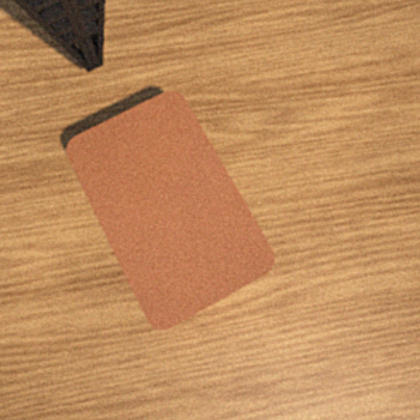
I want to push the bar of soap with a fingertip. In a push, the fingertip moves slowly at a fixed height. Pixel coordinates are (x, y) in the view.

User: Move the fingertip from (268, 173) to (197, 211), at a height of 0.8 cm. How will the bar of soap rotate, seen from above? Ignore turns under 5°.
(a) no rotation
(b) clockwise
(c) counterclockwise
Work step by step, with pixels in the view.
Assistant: In the view, it goes mostly left.
The center of mass is at (168, 206).
The push's line passes below the center of mass.
Pushing left, below the center of mass, turns it clockwise.
Answer: b
